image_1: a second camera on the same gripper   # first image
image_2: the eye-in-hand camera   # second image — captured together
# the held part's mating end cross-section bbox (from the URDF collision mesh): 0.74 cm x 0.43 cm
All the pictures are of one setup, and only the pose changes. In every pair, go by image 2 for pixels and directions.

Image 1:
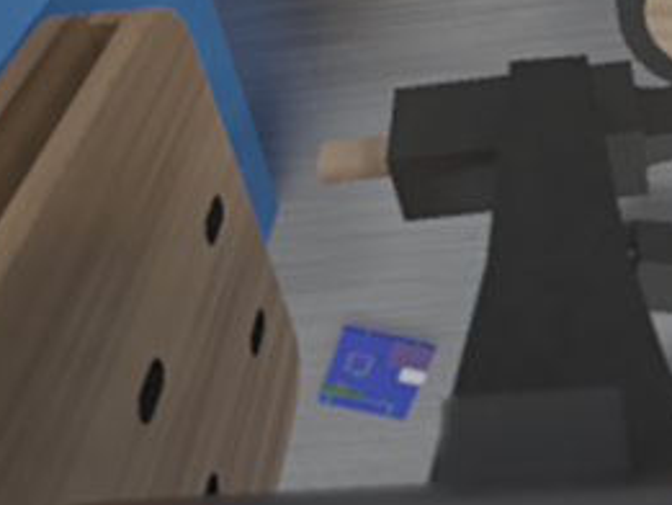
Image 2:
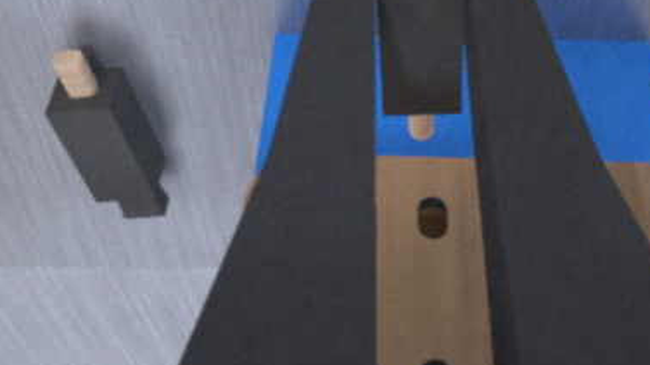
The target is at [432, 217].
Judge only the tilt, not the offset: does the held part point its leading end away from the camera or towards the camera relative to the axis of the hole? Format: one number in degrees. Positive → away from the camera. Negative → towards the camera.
-2

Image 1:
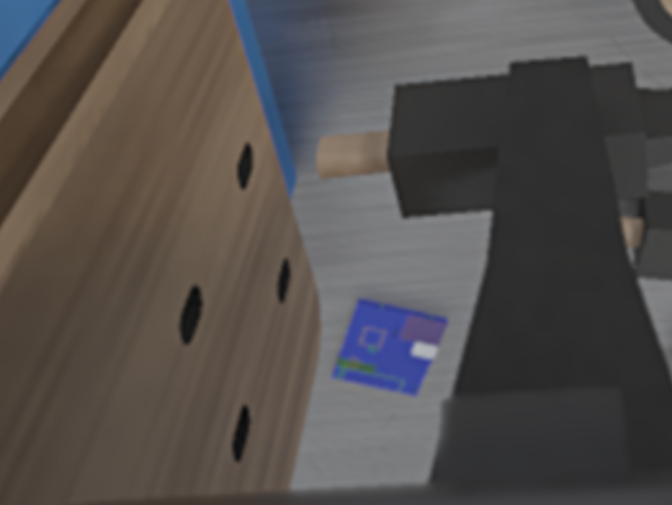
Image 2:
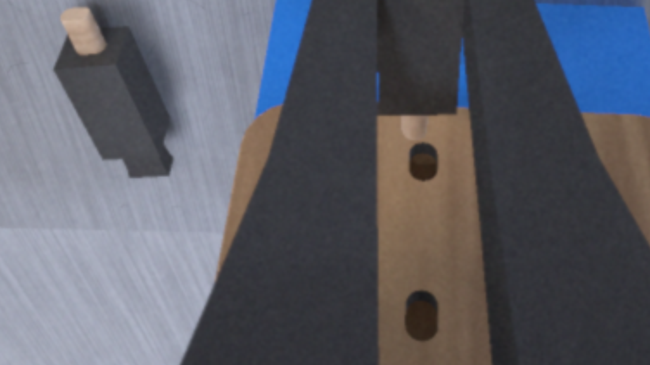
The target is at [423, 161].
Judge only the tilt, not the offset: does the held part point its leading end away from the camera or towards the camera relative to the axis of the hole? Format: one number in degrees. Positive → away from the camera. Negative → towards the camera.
-2

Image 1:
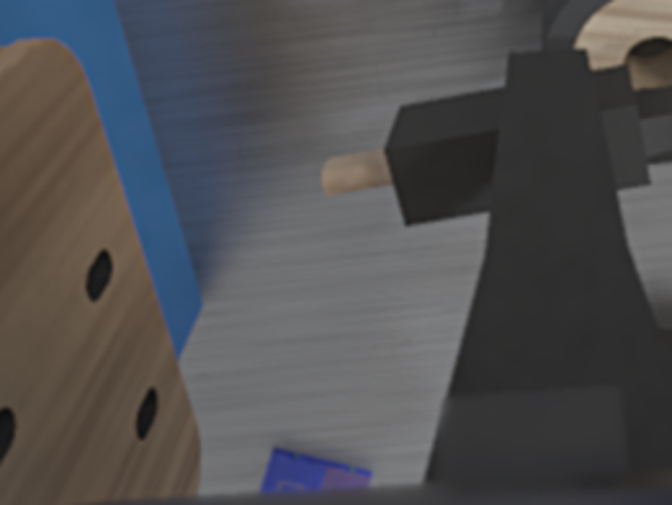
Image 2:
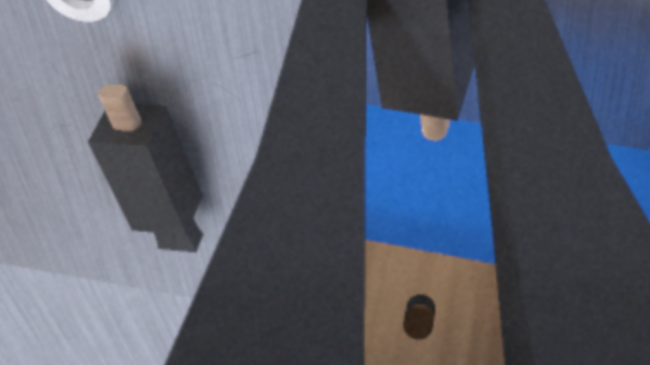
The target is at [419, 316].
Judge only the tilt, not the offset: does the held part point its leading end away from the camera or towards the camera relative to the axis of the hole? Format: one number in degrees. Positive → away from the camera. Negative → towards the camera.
-1

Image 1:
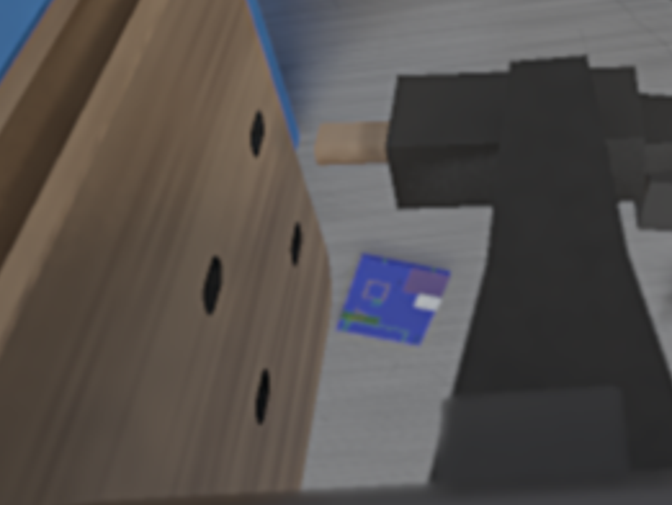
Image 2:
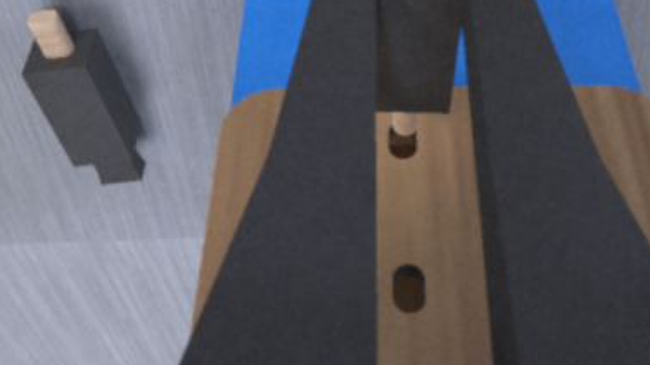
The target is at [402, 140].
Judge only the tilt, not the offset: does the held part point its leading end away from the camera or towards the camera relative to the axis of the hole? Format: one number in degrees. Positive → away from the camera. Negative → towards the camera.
+1

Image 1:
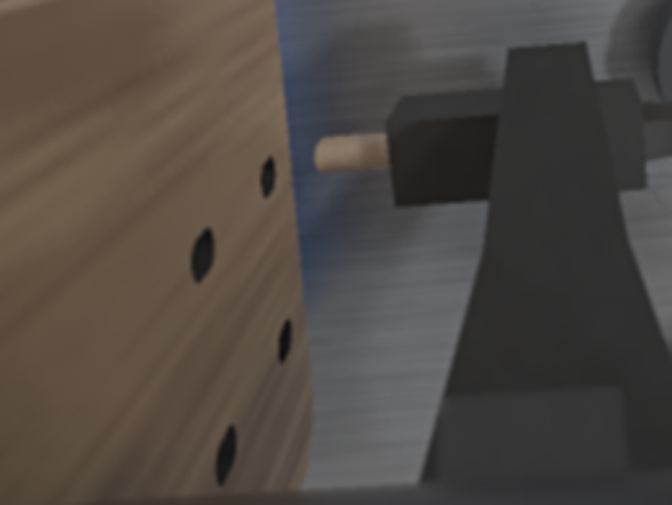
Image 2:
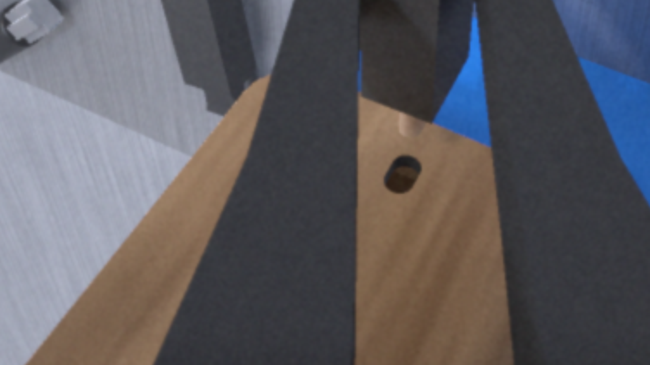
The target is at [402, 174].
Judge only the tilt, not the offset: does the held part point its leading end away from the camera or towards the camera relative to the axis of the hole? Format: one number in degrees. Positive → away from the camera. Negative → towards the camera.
+1

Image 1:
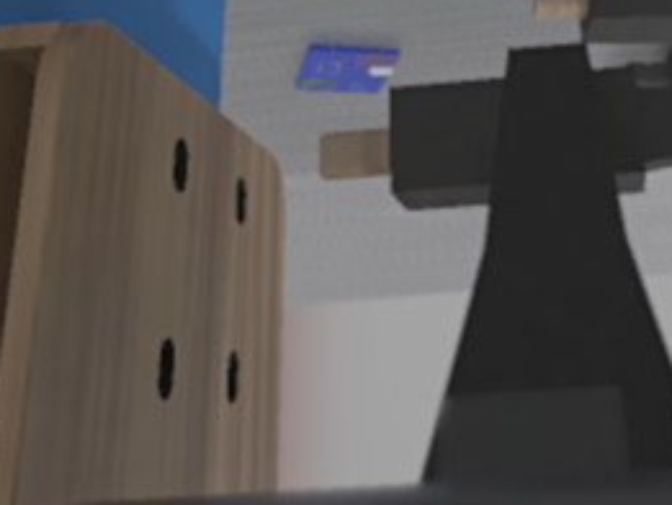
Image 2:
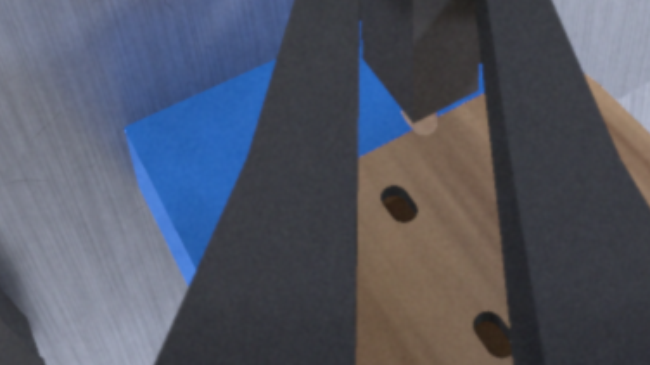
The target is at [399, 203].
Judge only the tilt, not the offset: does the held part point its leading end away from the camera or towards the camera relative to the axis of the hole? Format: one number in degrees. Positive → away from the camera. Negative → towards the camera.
+1
